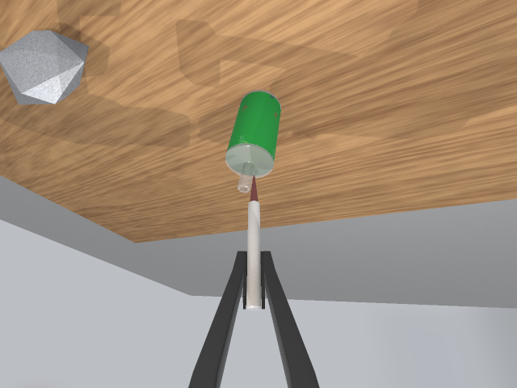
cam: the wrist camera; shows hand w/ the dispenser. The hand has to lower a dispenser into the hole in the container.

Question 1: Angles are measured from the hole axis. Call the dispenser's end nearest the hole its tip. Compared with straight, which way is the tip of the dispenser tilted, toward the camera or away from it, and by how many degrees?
Away from the camera, 4°
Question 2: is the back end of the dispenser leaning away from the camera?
no
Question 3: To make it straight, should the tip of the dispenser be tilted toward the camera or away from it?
The tip should be tilted 4° toward the camera.
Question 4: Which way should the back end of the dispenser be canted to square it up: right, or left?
It should be canted left.
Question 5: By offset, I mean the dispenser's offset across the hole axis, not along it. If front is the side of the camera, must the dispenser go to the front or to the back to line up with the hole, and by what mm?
To the back, 28.0 mm.
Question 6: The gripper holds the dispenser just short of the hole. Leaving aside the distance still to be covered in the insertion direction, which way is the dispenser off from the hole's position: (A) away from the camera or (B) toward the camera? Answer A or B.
B
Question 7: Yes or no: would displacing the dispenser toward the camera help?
No
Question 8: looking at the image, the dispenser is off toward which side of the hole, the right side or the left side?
the right side
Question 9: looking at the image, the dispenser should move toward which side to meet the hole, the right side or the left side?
the left side
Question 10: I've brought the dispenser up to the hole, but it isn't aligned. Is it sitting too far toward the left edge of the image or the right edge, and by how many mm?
The right edge, 6.5 mm
